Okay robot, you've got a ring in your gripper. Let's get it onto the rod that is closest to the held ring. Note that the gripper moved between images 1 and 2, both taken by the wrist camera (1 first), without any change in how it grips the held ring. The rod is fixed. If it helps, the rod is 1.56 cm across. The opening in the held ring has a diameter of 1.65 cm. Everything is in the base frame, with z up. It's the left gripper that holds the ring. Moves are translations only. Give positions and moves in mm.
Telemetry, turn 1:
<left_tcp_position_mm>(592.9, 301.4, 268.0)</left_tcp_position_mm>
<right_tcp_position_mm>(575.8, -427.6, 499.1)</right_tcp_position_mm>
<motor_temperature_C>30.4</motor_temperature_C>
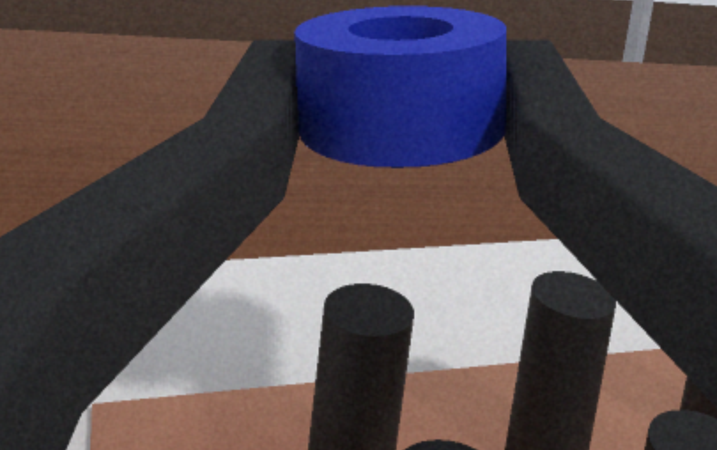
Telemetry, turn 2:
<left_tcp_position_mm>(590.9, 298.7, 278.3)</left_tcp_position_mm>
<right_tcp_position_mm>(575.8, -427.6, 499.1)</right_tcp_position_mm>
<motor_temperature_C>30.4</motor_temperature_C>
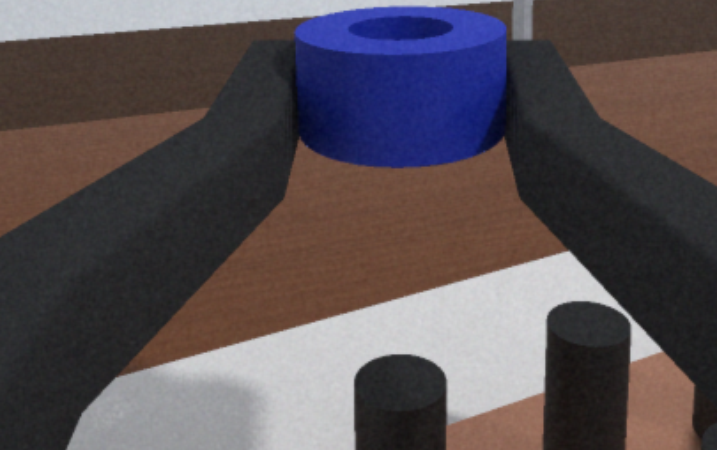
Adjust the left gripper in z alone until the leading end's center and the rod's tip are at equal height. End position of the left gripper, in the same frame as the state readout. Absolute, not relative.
(590.9, 298.7, 234.2)
